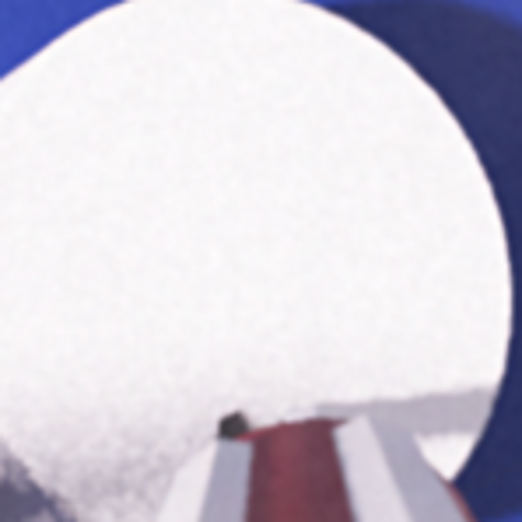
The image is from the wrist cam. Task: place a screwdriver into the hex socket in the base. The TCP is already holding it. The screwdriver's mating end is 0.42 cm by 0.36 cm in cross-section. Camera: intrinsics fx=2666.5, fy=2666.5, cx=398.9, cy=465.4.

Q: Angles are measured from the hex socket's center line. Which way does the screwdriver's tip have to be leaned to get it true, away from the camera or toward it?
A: Toward
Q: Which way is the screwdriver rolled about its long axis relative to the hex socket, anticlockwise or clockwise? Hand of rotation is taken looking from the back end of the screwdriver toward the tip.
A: Clockwise
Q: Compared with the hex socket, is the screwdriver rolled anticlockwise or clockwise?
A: Clockwise
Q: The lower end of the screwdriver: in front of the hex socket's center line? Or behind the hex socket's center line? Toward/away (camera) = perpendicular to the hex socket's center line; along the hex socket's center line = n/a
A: Behind
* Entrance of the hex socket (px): (240, 436)
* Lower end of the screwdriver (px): (301, 429)
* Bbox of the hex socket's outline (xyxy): [215, 408, 266, 464]
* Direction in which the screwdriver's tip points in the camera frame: [-0.05, -0.10, 0.99]
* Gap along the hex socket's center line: 2.4 mm
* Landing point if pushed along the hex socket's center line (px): (289, 432)
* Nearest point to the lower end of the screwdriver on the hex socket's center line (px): (252, 433)
